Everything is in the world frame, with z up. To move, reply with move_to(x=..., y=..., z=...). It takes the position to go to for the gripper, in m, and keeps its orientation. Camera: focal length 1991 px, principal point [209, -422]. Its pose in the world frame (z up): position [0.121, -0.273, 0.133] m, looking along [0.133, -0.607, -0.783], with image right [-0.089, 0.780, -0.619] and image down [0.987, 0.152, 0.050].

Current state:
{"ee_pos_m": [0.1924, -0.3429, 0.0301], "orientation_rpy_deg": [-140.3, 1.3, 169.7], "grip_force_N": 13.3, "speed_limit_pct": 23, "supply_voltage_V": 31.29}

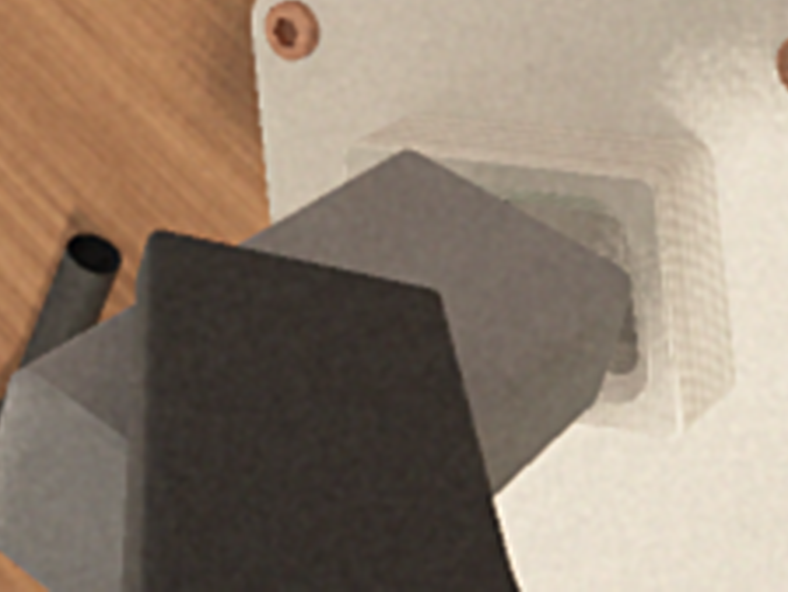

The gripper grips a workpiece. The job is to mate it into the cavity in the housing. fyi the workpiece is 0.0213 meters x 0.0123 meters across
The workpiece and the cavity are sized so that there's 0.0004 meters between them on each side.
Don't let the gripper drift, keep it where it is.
move_to(x=0.1924, y=-0.3429, z=0.0301)
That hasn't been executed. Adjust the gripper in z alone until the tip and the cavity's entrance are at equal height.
move_to(x=0.1924, y=-0.3429, z=0.0227)
